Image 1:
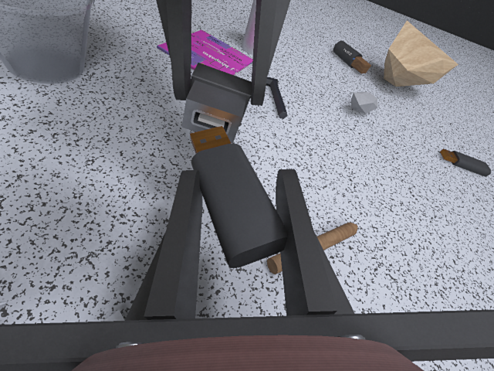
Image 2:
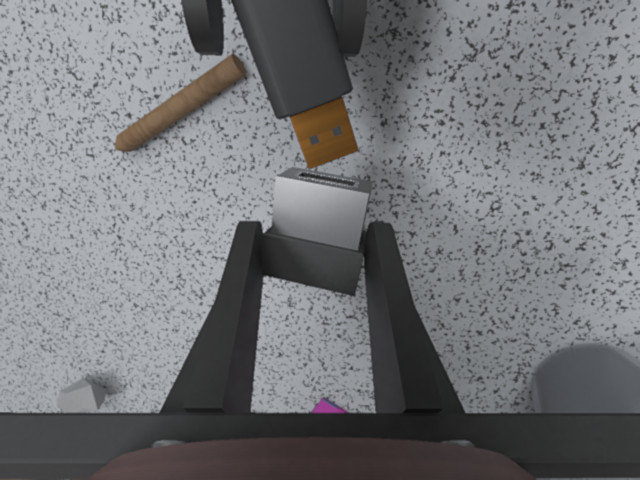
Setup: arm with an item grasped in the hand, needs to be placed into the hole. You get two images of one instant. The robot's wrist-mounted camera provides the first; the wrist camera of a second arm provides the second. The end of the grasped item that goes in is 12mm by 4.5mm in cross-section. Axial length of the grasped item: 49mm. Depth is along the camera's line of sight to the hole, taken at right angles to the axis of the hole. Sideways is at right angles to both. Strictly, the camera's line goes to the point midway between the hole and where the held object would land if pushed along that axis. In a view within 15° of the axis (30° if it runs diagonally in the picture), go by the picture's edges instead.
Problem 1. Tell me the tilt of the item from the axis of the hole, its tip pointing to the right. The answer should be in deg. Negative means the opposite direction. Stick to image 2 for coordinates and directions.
+27
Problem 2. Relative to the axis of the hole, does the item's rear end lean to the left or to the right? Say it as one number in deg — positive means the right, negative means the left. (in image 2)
-27
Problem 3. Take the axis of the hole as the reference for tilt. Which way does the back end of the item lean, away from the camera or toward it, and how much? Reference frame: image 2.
Toward the camera, 2 degrees.
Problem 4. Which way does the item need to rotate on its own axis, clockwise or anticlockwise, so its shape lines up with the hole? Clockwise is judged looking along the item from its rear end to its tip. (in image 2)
Clockwise
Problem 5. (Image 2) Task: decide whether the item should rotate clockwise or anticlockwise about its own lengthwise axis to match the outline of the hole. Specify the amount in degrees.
Clockwise, 18°
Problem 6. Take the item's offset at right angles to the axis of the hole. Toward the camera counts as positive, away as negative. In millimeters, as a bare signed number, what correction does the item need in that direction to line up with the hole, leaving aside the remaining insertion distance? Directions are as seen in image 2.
2.2
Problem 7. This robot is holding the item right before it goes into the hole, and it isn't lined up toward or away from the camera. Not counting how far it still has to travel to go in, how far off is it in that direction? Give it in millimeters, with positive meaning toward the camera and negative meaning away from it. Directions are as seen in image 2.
-2.2 mm
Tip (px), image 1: [206, 134]
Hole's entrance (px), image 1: [211, 122]
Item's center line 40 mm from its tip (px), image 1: [247, 223]
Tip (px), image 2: [332, 159]
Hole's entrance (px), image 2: [327, 178]
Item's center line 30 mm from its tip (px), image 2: [283, 13]
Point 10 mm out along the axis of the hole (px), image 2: [333, 133]
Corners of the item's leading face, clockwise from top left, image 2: [307, 166], [355, 148], [359, 151], [308, 170]
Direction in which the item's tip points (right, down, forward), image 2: [0.33, 0.87, 0.37]
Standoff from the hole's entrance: 0.42 cm
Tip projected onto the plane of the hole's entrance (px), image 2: [330, 177]
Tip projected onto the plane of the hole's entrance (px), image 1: [209, 127]
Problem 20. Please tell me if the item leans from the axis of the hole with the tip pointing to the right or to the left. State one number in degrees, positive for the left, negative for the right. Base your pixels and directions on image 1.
+26
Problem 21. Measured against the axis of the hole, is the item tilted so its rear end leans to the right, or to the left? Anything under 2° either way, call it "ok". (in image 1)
Right
